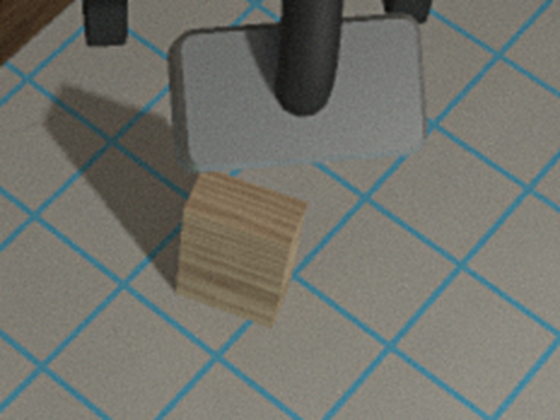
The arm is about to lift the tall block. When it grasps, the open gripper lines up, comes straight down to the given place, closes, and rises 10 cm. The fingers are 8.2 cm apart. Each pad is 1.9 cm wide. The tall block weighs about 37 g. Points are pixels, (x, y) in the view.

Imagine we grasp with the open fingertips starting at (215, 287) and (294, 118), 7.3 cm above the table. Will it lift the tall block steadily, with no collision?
No
